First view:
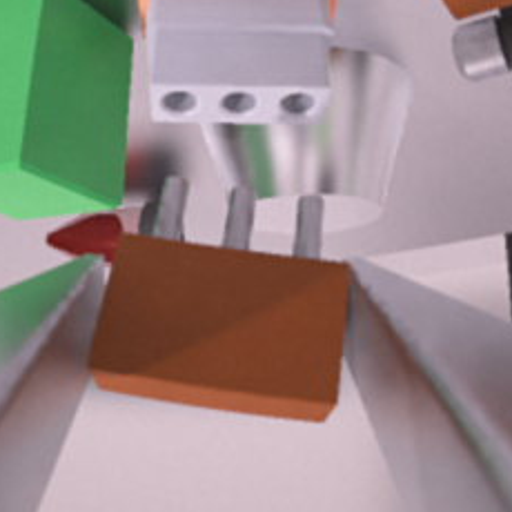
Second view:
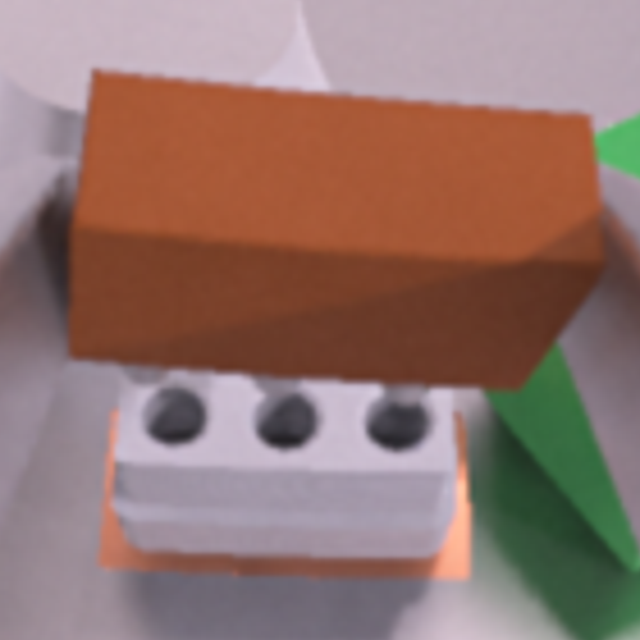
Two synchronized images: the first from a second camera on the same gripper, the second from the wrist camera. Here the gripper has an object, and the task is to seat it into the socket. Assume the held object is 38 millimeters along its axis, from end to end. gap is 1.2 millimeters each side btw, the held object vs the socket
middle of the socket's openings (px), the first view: (239, 105)
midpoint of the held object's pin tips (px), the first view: (244, 192)
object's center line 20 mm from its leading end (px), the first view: (227, 295)
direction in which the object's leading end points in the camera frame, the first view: [0.17, -0.76, 0.63]
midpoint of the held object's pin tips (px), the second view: (276, 374)
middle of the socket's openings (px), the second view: (285, 417)
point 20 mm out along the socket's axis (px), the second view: (284, 344)
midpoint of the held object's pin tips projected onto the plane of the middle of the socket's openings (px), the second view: (278, 457)
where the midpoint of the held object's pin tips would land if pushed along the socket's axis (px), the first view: (242, 90)

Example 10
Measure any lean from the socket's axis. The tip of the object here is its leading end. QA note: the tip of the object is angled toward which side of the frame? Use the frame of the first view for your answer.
Right

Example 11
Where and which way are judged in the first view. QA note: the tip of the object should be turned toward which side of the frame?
Left

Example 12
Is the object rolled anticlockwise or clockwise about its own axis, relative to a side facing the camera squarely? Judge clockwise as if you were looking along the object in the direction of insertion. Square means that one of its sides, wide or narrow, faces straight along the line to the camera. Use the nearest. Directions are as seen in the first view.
anticlockwise

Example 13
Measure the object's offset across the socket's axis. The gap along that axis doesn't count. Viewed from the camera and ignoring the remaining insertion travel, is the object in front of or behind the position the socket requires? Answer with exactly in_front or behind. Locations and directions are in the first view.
in_front

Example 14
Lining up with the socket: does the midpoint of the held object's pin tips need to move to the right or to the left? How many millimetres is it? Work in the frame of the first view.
0.8 mm left
